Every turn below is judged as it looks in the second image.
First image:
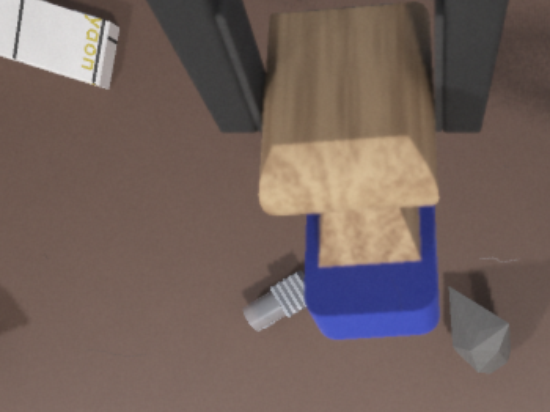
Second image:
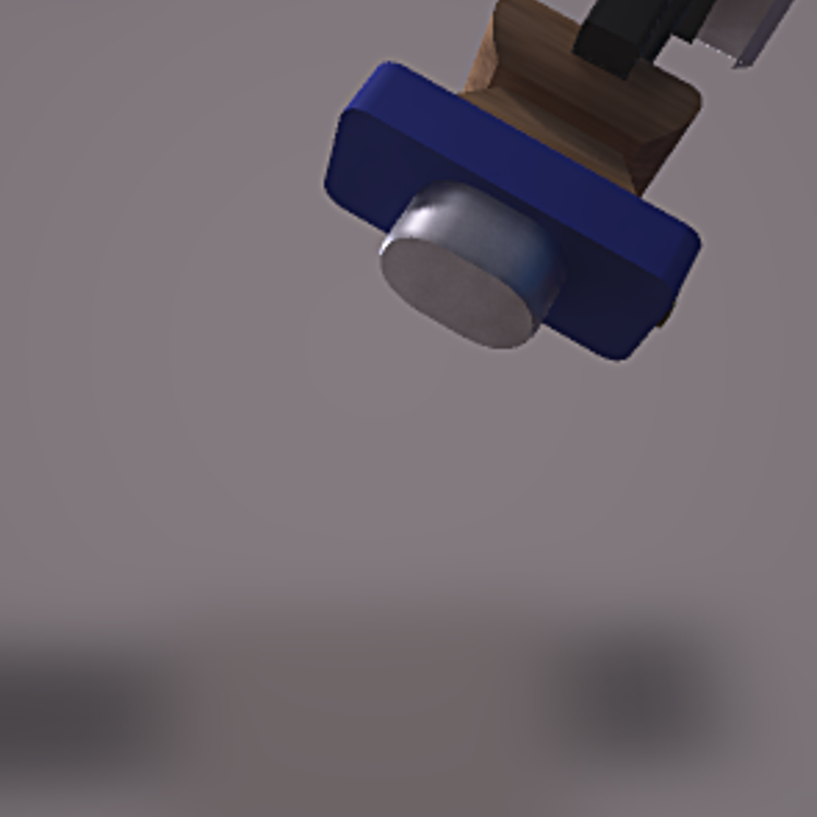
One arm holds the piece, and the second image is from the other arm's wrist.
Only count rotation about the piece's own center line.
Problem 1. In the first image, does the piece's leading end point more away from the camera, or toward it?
away
